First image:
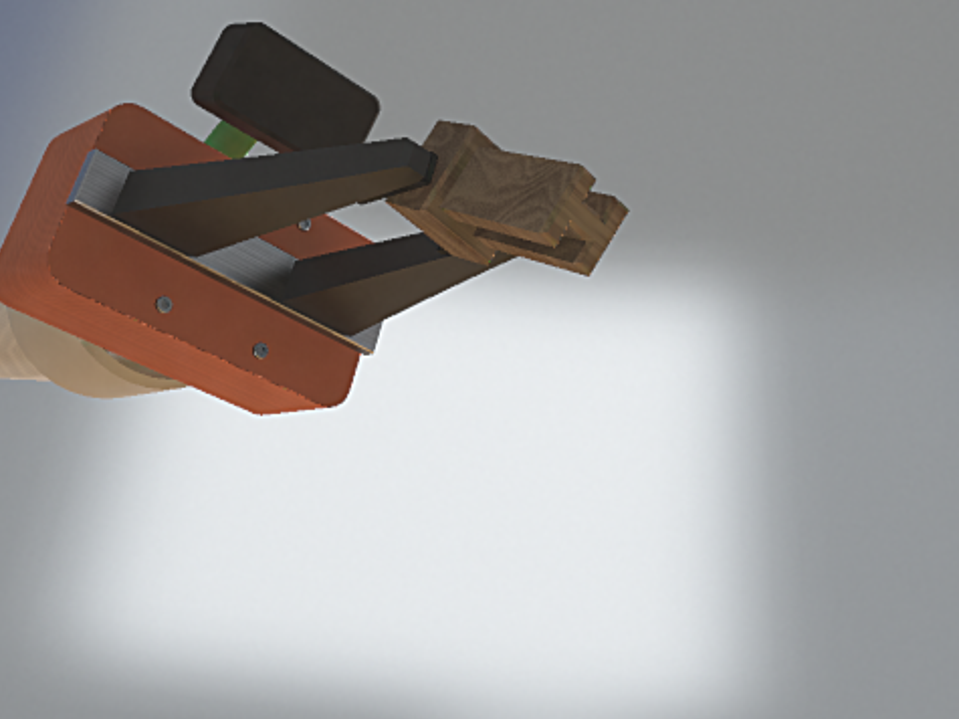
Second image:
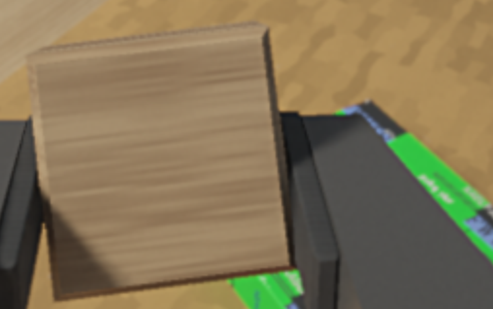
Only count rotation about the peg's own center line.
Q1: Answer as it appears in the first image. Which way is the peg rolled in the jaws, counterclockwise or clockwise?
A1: Clockwise
